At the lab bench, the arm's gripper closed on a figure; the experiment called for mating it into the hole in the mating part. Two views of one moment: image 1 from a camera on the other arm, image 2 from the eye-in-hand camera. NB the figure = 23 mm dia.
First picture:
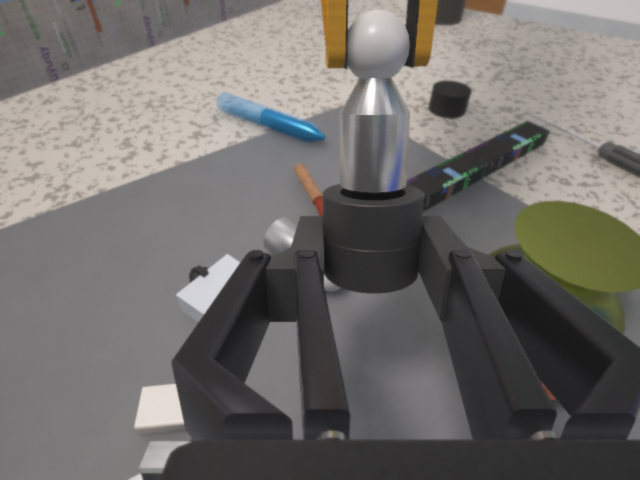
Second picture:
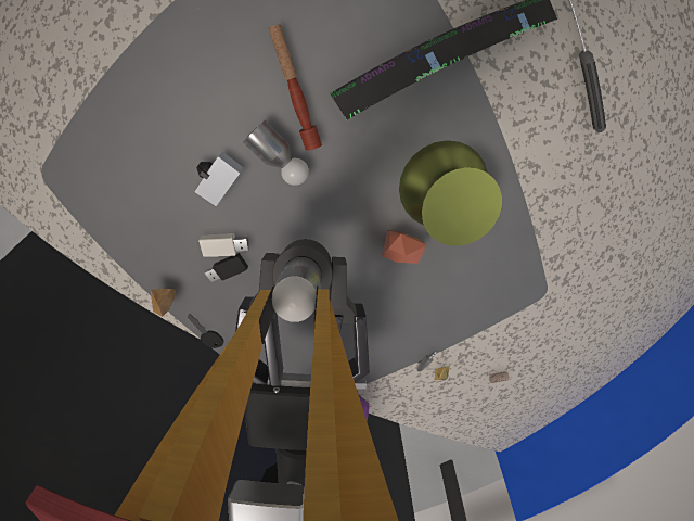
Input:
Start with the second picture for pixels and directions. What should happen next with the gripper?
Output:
It's lined up and straight, so push it straight in.
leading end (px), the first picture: (372, 185)
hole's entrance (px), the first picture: (372, 191)
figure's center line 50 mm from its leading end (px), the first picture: (376, 26)
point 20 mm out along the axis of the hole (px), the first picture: (374, 133)
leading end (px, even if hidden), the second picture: (301, 276)
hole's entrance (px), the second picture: (302, 275)
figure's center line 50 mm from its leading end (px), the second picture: (293, 303)
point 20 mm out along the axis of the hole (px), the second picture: (299, 284)
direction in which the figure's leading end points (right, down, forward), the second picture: [-0.06, -0.18, 0.98]
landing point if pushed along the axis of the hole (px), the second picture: (302, 275)
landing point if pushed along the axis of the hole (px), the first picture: (372, 191)
